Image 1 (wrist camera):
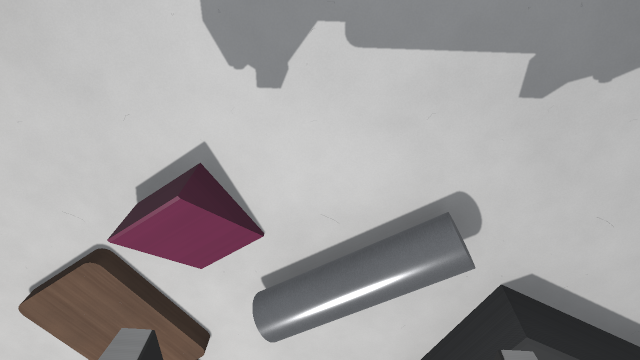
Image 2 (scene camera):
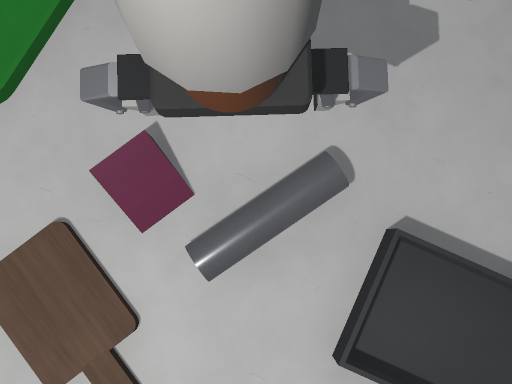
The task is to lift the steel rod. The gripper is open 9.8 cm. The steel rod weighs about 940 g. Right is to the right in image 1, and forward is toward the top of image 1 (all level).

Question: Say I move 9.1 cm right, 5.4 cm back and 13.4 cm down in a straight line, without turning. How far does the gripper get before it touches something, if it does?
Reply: About 13.2 cm
